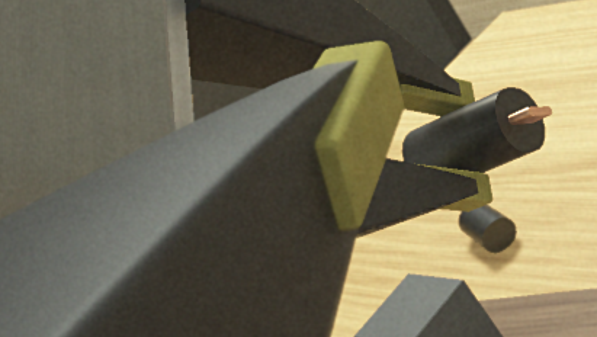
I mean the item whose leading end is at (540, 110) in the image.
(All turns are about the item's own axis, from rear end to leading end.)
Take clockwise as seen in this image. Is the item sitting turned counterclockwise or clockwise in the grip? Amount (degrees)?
Counterclockwise, 11°
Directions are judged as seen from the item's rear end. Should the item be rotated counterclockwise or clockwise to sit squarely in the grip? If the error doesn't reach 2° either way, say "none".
Counterclockwise
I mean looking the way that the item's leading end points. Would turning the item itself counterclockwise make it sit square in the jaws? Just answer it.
Yes
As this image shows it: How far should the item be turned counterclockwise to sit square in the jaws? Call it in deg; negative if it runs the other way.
-11
